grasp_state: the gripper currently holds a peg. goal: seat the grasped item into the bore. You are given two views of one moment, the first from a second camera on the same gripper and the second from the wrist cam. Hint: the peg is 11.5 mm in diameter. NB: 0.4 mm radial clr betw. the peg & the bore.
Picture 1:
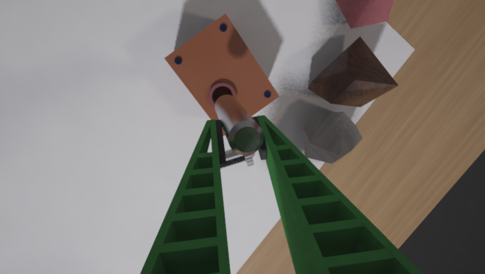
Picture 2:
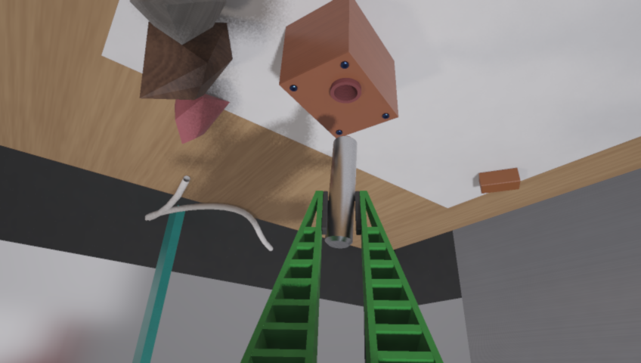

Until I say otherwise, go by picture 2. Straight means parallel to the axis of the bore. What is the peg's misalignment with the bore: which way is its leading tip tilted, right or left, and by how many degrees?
Right, 3 degrees
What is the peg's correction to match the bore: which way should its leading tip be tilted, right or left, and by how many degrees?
Left, 3 degrees
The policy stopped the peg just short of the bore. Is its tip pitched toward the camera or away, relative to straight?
Its tip is pitched away from the camera.
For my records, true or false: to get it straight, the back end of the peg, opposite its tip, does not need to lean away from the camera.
False
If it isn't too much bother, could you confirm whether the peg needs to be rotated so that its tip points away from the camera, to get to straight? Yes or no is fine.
No
